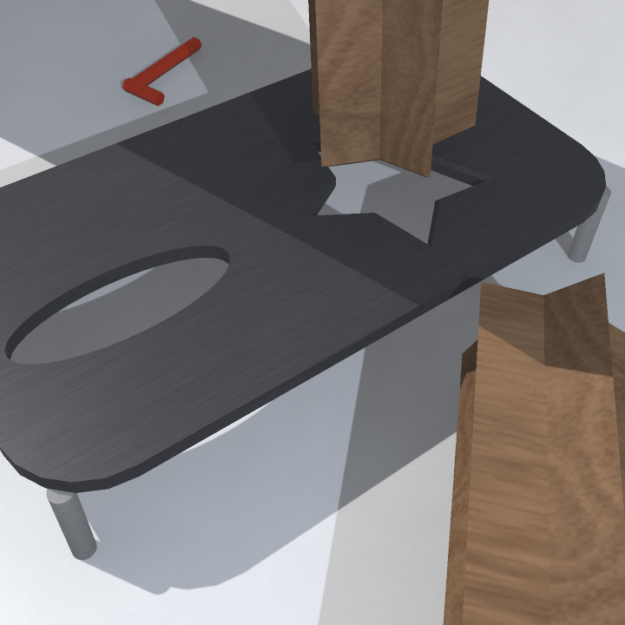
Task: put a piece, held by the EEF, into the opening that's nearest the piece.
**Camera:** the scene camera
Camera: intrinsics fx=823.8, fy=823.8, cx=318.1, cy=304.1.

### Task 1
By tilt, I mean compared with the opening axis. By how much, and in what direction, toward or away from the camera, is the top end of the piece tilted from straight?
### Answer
4° away from the camera
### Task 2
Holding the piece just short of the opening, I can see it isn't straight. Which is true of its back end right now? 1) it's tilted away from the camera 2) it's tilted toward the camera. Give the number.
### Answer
1
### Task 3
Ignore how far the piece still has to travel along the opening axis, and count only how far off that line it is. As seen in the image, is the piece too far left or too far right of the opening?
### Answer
Too far left
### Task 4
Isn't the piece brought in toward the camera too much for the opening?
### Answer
No
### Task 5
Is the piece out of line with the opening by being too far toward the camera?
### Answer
No
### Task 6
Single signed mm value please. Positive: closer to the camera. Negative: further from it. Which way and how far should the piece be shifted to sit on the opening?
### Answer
1.9
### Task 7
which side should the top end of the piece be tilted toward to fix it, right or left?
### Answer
right
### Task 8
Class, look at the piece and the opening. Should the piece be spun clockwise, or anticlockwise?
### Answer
clockwise
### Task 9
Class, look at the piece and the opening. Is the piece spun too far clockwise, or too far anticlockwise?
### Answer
anticlockwise
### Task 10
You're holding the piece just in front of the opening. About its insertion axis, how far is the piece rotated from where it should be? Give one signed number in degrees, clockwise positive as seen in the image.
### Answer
-5°
